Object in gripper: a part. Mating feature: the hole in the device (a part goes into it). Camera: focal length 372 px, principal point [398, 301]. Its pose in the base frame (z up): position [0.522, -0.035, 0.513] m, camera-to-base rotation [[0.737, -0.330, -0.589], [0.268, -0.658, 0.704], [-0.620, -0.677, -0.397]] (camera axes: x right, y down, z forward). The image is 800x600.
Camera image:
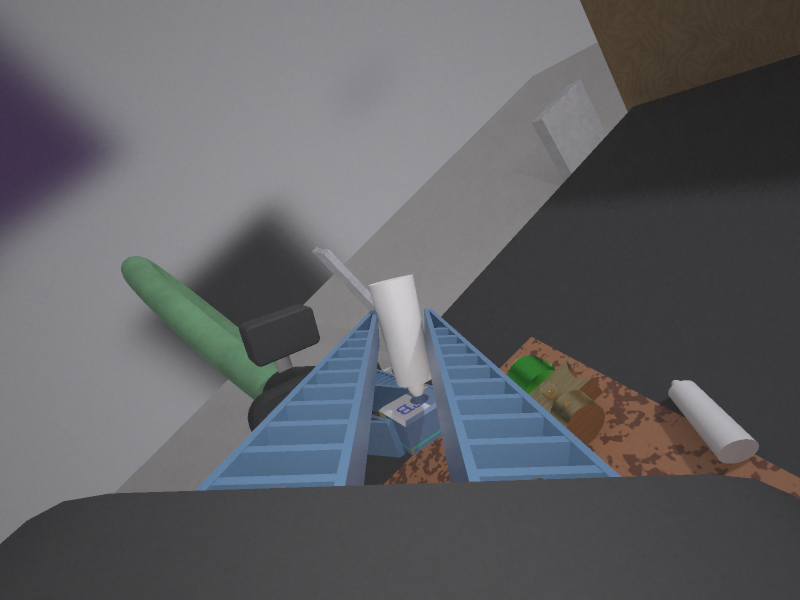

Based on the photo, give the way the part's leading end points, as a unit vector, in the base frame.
[-0.21, -0.50, -0.84]
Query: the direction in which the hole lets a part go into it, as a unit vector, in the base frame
[-0.28, -0.39, -0.87]
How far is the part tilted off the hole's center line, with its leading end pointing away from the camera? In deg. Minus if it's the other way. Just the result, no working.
-7
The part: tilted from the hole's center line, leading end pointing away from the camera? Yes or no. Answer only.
No
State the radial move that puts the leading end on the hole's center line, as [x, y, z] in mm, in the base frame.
[-0.7, 1.2, -0.3]
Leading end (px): [418, 394]
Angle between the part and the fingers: 99 deg
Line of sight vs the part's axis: 69 deg
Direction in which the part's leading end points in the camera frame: [0.23, 0.97, 0.11]
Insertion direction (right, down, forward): [0.23, 0.94, 0.24]
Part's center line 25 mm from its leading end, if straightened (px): [406, 345]
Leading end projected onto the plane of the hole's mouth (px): [419, 400]
